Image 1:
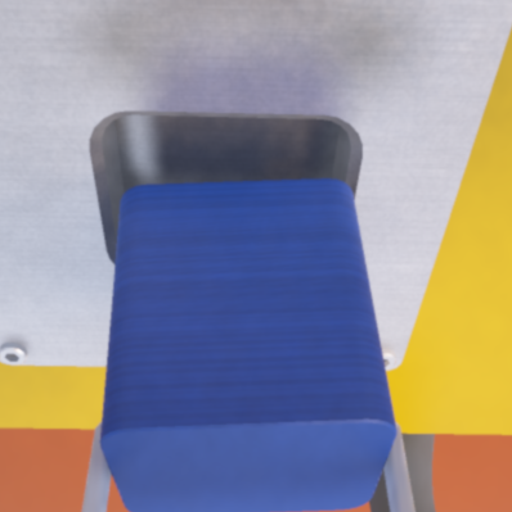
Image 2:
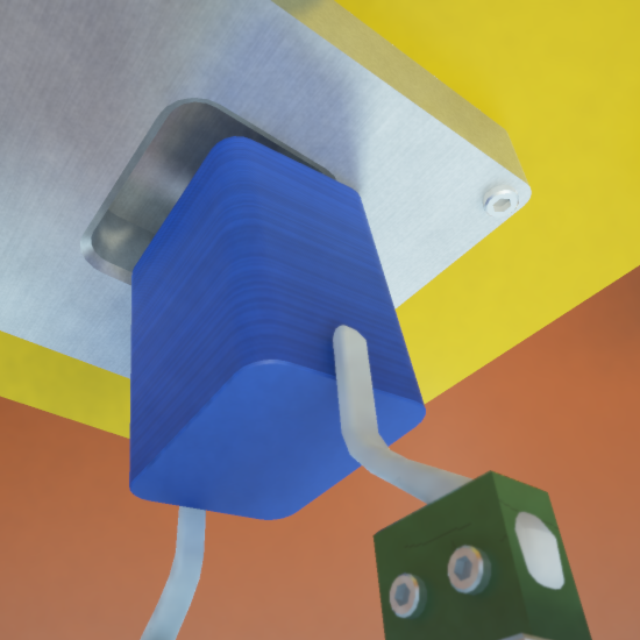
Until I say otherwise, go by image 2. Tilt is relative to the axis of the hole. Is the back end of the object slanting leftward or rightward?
It slants rightward.
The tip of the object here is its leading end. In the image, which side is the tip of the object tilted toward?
Left
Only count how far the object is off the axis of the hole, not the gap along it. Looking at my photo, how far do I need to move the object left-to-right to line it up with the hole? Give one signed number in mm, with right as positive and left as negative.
-8.0 mm
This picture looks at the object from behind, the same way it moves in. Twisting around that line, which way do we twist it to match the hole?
Clockwise.
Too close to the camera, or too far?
Too far.
